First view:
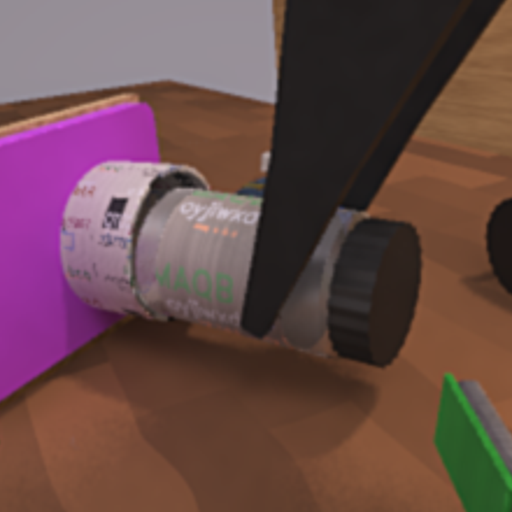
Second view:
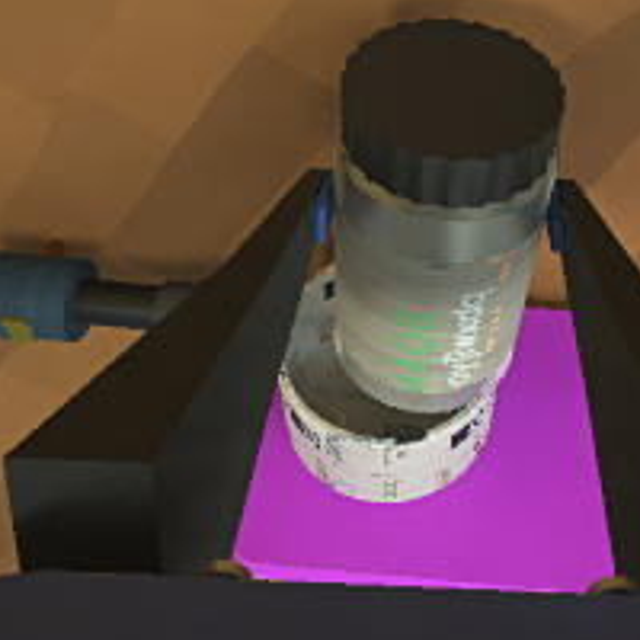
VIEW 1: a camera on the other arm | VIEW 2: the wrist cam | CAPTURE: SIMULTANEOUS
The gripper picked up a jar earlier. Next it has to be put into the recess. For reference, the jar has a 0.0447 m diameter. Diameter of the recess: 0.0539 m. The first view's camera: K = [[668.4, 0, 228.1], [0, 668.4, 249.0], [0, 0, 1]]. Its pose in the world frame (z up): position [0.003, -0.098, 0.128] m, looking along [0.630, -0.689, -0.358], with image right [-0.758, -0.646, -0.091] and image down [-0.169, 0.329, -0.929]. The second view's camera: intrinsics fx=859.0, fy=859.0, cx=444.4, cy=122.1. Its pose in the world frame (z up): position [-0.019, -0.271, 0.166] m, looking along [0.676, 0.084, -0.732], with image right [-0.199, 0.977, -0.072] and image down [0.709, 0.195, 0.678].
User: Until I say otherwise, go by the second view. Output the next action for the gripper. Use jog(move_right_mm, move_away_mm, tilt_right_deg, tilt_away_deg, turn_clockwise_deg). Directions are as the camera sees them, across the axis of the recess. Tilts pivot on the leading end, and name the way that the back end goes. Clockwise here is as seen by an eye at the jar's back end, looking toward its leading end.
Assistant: jog(-8.9, 2.3, -3, -1, 0)
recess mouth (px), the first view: (178, 244)
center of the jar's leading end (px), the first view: (174, 250)
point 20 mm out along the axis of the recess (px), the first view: (224, 250)
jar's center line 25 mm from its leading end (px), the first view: (233, 262)
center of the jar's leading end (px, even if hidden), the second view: (424, 335)
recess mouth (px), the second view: (388, 338)
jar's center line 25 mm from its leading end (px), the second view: (431, 272)
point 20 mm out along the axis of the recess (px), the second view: (388, 291)
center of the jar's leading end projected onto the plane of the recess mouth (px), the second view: (423, 345)
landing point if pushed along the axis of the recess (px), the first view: (163, 249)

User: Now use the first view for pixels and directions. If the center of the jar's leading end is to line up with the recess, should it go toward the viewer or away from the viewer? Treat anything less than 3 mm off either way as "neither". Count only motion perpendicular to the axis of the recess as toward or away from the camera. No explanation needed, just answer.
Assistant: away
